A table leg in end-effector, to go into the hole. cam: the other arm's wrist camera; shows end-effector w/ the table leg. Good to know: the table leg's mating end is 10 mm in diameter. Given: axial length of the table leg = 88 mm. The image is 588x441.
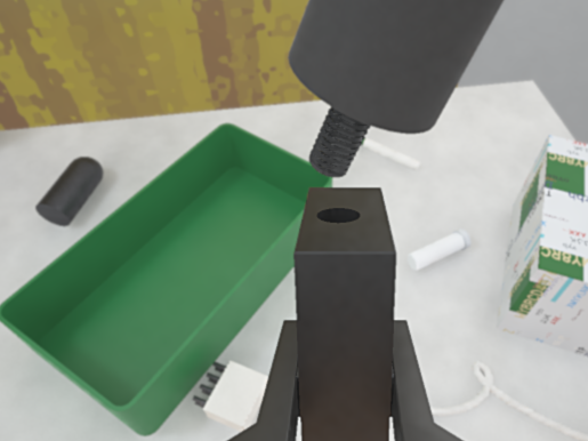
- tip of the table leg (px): (327, 165)
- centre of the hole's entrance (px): (338, 215)
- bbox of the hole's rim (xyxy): [316, 207, 360, 223]
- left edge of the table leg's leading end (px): (308, 158)
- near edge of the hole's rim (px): (338, 223)
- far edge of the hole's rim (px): (338, 207)
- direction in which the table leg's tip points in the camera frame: [-0.38, 0.70, 0.60]
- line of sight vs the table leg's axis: 58°
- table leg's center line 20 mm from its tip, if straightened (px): (326, 75)
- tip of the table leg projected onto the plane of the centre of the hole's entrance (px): (328, 216)
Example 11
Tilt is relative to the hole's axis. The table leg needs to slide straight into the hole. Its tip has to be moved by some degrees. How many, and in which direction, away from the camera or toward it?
20 degrees, toward the camera.
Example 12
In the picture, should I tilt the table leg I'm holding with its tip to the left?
No
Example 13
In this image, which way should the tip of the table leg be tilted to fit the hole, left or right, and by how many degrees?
Right, 22 degrees
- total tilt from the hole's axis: 30°
